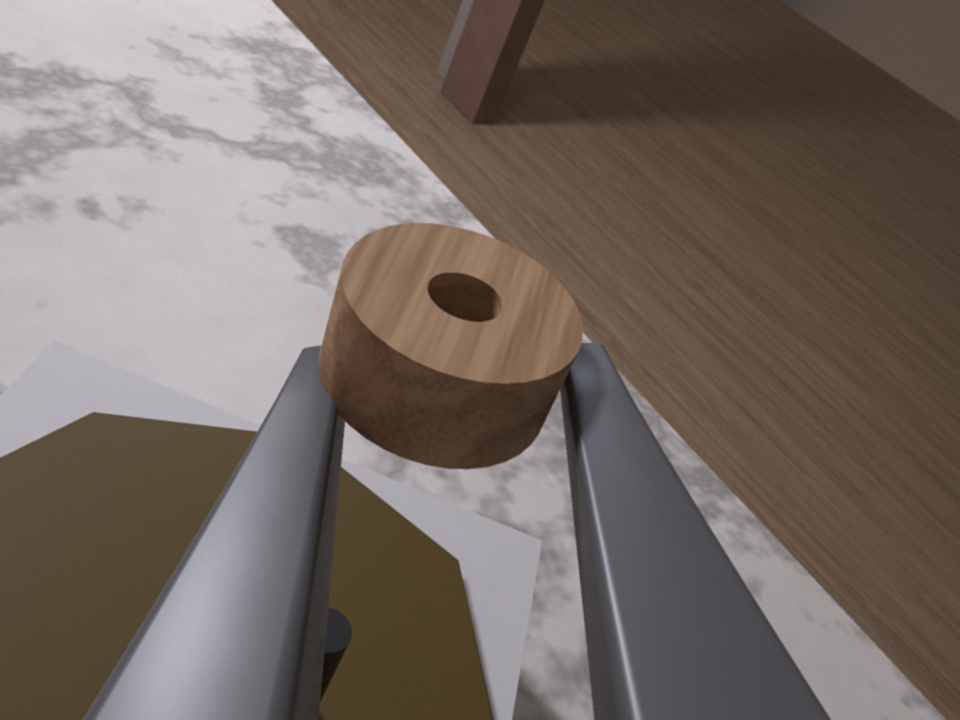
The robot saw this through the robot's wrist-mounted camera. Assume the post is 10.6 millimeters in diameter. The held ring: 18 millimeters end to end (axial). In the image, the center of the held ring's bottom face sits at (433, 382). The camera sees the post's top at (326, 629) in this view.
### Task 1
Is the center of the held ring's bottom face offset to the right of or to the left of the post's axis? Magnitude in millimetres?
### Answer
left, 0.7 mm
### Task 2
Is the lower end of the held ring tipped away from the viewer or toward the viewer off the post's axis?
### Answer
away
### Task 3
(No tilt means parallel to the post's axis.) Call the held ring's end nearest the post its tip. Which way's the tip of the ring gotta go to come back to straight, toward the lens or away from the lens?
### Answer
Toward
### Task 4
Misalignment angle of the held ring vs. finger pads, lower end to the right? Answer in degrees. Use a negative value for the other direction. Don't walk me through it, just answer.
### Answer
-17
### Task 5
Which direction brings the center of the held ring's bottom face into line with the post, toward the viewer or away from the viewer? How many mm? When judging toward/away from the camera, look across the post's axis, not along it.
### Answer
away, 0.6 mm
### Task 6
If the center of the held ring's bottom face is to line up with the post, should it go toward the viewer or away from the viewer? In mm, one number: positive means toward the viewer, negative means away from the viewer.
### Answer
-0.6
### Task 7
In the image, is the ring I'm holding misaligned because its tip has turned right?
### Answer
Yes
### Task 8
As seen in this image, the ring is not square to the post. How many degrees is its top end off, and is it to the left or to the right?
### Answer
3 degrees, to the left
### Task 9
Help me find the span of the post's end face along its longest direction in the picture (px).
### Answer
53 px
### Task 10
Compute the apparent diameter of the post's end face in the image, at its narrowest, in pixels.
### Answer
44 px
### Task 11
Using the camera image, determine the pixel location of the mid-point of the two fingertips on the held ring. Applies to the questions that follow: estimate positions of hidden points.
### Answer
(453, 357)
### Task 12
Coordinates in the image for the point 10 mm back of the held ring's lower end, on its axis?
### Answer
(451, 335)
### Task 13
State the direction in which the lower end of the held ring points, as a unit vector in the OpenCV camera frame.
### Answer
[-0.29, 0.73, 0.61]
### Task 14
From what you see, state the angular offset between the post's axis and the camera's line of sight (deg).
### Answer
37°
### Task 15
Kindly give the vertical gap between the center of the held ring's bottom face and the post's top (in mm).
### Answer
67.8 mm
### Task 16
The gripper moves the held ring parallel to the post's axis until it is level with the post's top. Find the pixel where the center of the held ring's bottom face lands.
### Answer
(322, 630)
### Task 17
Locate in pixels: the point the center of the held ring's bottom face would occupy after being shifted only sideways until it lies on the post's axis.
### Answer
(438, 382)
